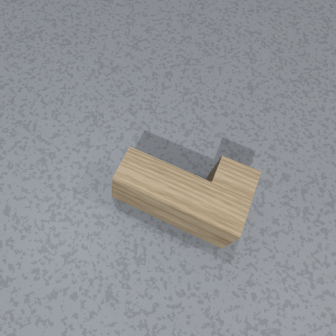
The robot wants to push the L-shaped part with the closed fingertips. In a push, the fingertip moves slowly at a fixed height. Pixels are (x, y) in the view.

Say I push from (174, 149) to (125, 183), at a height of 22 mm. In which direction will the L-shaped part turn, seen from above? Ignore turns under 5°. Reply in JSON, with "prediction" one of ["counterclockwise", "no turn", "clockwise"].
{"prediction": "counterclockwise"}
